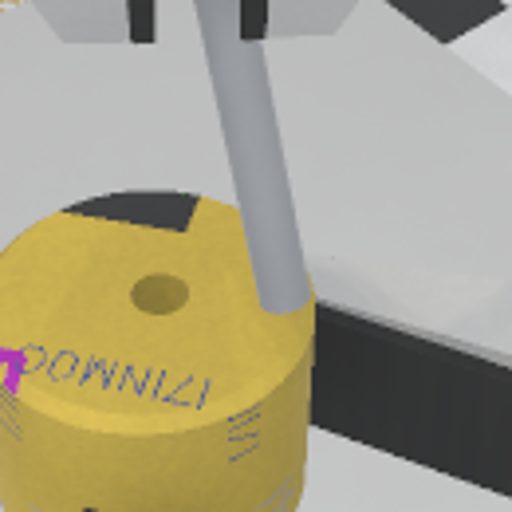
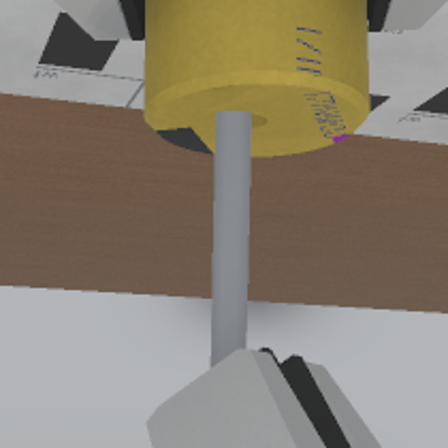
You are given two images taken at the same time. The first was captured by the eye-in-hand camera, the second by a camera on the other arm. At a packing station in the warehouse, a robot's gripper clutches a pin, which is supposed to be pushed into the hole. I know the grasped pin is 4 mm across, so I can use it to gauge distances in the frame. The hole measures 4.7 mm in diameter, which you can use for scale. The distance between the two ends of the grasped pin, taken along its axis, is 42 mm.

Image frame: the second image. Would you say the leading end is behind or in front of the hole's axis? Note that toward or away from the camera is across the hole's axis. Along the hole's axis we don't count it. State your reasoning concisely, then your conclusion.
The second image: leading end at [233, 113], hole at [248, 121]
The first image: leading end at [285, 297], hole at [159, 294]
Let g be the gap along the axis, d the offset away from the second image's camera, and s the offset to the right in the second image
s ≈ -1.7 mm
In the second image it looks -0.9 mm out along the axis: 0.94 g + 0.35 d = -0.9
In the first image it looks 9.7 mm across the axis (right is positive): -0.85 d - 0.52 s = 9.7
Solving: g = 2.9 mm, d = -10.4 mm
Answer: In front

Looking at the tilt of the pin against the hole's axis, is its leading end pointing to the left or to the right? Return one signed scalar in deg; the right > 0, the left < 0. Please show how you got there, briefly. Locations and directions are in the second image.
Leading end at [233, 113]
20 mm back along its center line: [229, 293]
If it were straight, that would be at [234, 290]
The difference has a component of 4.7 px to the left
At about 9.15 px/mm, that's 4.7 / 9.15 = 0.5 mm
Its tail end leans asin(0.5 / 20) = 1° that way, so its leading end points to the right
Answer: +1

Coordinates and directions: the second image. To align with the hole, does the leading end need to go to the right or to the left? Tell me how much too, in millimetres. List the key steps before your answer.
Leading end at [233, 113], hole at [248, 121]
Gap along the axis ≈ 2.9 mm
Pushed straight in, it lands at [233, 89]
Its miss has a component of 14.6 px to the left
Scale that way ≈ 8.6 px/mm
Offset = 14.6 / 8.6 = 1.7 mm
Answer: Right, 1.7 mm

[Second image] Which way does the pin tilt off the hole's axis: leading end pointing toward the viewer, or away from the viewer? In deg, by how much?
Toward, 13 degrees
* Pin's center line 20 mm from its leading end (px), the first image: [238, 72]
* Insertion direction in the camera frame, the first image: [0.08, 0.60, 0.79]
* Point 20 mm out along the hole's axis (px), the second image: [249, 282]
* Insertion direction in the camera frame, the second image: [0.01, -0.98, 0.20]
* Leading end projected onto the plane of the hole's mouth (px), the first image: [284, 324]

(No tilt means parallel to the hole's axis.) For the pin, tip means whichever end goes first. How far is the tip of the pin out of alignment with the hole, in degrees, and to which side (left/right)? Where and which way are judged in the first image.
11 degrees, right

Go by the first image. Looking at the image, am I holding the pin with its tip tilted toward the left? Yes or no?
No

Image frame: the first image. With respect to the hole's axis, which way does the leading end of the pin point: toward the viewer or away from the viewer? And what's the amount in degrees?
Toward, 8 degrees

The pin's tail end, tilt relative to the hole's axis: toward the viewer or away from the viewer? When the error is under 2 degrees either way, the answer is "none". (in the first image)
Away
